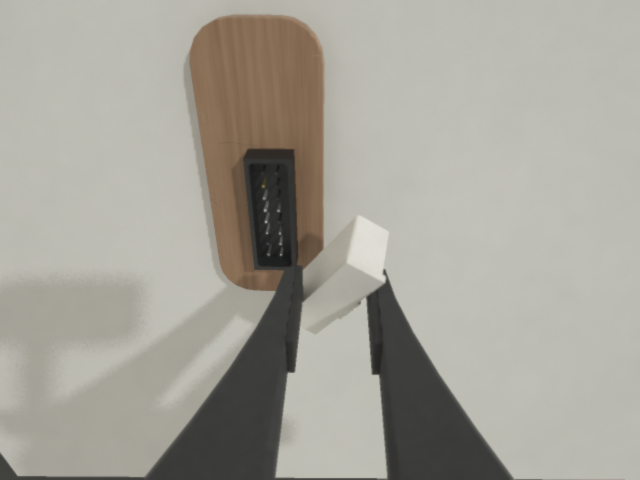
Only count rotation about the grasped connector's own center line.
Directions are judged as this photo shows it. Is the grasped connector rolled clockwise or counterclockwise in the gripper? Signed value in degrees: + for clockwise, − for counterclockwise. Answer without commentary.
29

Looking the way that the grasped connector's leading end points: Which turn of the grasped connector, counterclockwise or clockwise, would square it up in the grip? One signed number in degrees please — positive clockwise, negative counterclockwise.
-29

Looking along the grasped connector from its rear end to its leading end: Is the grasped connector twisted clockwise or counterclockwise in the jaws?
Clockwise
